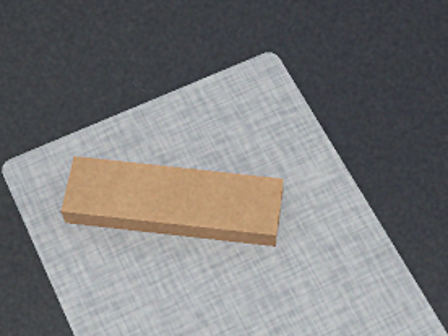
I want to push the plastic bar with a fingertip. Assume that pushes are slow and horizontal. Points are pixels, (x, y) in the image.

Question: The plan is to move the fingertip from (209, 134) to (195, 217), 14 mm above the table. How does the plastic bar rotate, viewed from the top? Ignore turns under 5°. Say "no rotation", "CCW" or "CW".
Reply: CW

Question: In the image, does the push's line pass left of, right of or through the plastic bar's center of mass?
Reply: Right of it

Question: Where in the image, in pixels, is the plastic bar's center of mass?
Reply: (174, 200)

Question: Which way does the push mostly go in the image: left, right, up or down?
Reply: down
